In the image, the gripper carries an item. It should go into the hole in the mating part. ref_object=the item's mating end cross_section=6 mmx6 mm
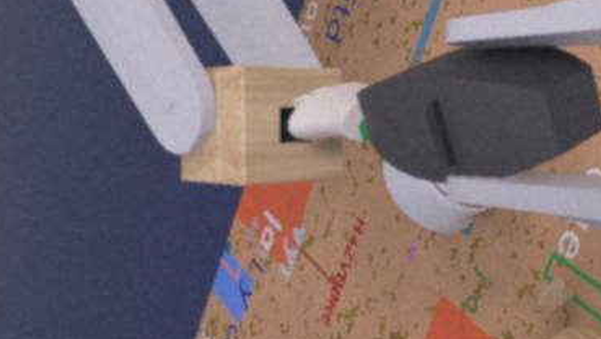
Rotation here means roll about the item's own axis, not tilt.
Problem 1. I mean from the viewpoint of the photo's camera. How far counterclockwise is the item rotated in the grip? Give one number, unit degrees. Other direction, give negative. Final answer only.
20
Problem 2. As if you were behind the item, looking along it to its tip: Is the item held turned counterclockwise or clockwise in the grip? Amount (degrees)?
counterclockwise, 20°
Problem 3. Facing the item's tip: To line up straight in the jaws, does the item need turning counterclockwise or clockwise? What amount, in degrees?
counterclockwise, 20°
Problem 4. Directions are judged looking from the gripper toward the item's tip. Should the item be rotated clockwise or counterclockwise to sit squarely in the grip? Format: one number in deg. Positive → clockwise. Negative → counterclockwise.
20
